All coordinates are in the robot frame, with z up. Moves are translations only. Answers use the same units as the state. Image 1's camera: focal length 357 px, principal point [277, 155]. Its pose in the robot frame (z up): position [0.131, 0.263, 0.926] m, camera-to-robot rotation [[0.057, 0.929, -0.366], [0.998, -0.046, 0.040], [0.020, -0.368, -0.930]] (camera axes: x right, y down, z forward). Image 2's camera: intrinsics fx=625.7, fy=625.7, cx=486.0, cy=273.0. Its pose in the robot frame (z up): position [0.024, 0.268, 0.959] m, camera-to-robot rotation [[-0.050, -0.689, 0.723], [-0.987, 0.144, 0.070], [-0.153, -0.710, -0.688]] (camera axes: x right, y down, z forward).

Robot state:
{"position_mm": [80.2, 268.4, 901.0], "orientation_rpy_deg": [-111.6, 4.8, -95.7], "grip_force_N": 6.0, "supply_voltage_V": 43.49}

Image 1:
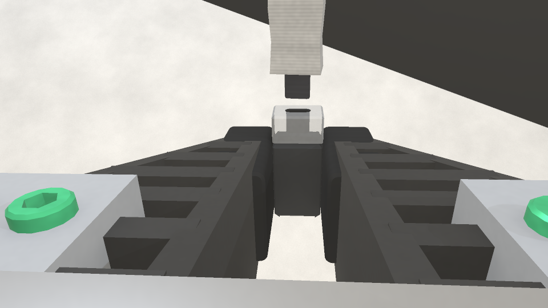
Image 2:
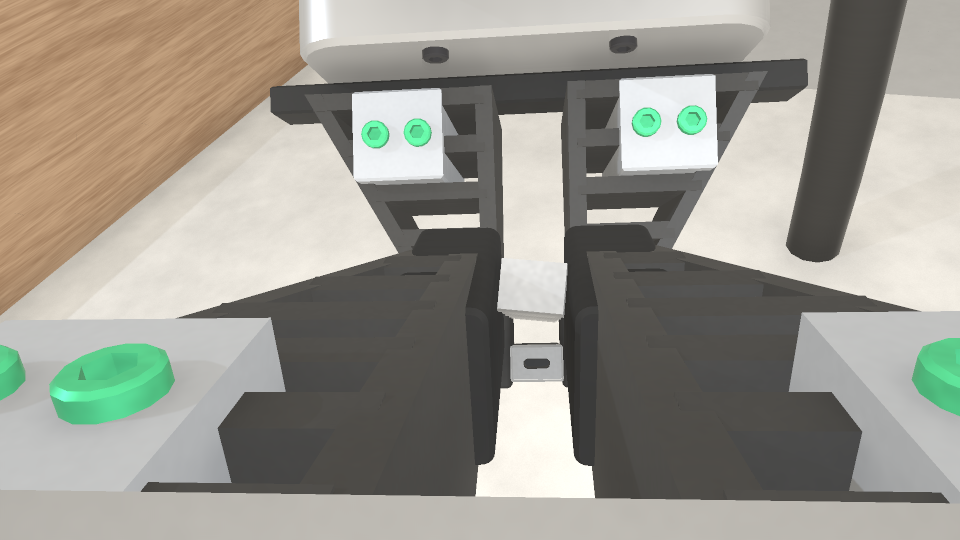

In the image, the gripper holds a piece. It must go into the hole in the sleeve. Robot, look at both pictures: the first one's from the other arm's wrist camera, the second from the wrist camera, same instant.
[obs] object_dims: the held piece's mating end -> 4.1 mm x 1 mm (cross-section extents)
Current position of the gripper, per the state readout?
[80.2, 268.4, 901.0]
